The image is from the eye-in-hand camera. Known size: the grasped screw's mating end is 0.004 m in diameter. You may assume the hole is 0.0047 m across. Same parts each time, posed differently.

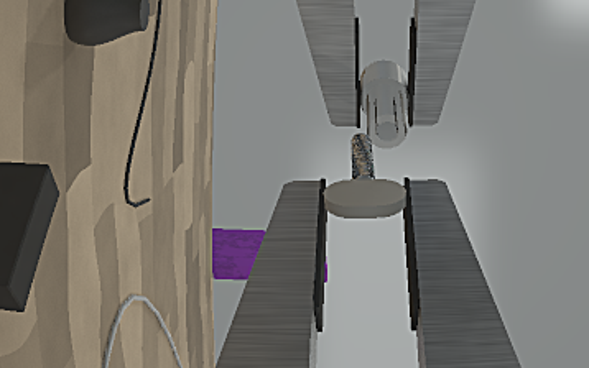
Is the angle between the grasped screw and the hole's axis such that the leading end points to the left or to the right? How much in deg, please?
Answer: 2 degrees left
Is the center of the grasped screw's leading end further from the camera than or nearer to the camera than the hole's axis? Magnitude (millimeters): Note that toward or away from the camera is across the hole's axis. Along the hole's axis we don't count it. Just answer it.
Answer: 4 mm nearer
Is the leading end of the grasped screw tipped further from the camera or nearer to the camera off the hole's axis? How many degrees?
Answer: 8 degrees further
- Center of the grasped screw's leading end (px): (361,141)
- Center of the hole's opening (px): (386,131)
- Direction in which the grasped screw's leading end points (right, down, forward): [-0.04, -0.37, 0.93]
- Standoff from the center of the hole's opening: 10 mm

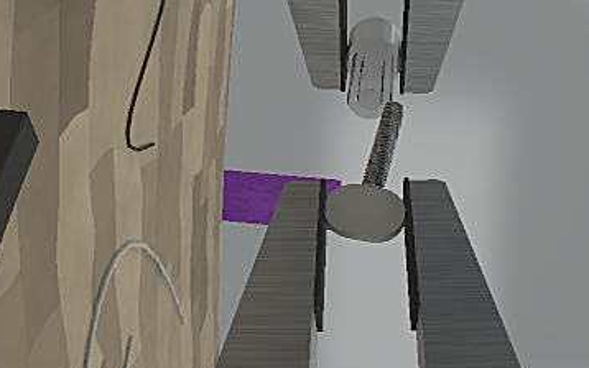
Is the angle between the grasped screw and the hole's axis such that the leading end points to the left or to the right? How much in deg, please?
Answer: 10 degrees right
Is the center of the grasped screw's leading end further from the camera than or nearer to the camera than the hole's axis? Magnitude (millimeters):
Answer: 1 mm further
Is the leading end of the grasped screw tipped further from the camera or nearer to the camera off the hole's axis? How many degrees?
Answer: 17 degrees nearer
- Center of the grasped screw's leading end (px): (395,107)
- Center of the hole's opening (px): (369,100)
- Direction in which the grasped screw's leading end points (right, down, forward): [0.23, -0.76, 0.60]
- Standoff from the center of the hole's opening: 1 mm

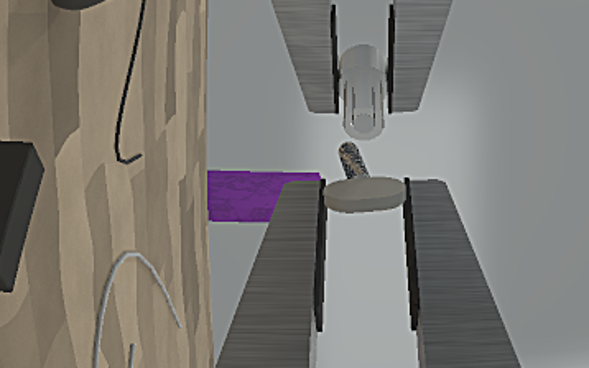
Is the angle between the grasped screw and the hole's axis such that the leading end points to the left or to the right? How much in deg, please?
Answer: 7 degrees left
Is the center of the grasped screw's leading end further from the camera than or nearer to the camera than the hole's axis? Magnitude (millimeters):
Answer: 0 mm
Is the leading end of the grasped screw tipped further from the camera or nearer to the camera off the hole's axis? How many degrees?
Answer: 20 degrees further
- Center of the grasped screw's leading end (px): (348,151)
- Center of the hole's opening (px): (363,124)
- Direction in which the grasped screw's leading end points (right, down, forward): [-0.15, -0.26, 0.95]
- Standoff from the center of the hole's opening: 9 mm
